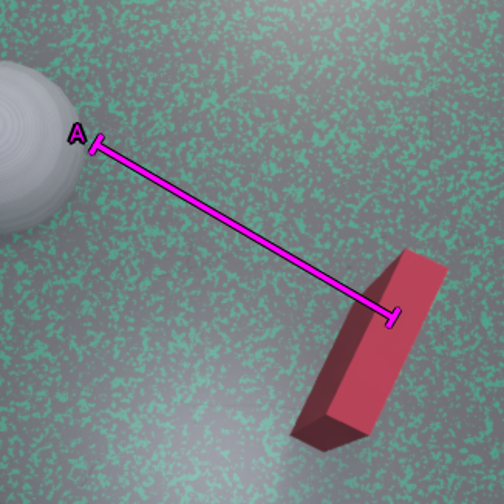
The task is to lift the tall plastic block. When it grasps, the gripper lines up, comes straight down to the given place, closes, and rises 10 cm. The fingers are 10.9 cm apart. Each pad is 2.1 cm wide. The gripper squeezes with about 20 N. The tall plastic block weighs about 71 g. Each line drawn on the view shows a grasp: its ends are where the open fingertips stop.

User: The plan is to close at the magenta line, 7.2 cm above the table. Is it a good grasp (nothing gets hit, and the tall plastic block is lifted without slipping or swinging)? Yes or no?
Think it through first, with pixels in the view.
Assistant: Open fingertips: [96, 144] and [393, 317]
Way in: a finger hits the tall plastic block at [399, 334].
Answer: No
